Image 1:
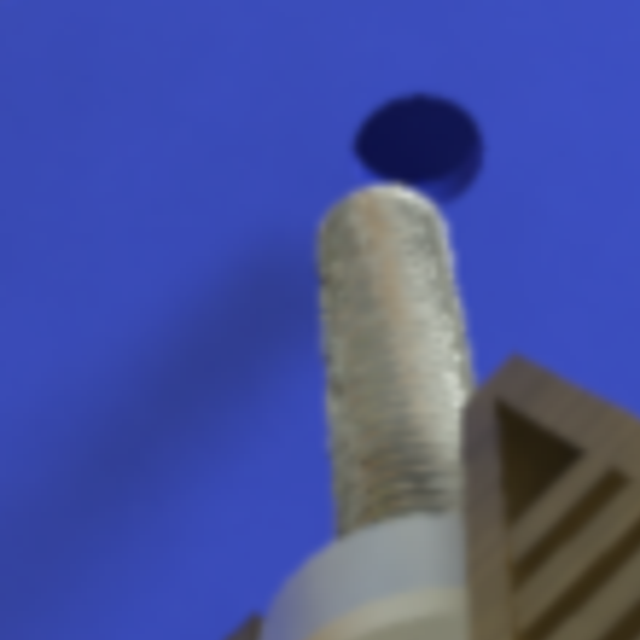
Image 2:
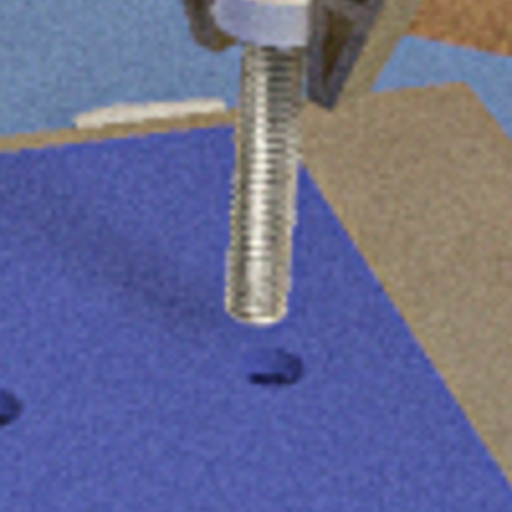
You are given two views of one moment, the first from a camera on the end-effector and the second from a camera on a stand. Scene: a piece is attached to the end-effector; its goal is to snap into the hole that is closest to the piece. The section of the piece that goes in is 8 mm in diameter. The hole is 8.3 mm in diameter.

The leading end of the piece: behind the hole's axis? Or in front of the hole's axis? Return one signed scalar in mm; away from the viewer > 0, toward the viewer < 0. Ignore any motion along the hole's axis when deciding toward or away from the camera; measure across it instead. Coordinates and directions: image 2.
3

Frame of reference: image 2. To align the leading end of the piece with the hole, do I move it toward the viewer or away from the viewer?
toward
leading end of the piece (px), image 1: [380, 239]
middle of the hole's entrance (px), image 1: [418, 153]
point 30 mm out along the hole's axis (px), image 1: [460, 389]
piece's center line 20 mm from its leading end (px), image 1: [402, 404]
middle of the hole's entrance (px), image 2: [272, 367]
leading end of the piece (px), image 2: [255, 309]
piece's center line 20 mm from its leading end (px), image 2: [265, 174]
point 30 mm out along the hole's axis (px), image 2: [288, 165]
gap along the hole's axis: 7 mm
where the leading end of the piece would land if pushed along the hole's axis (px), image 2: [252, 352]
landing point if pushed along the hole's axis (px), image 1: [374, 193]
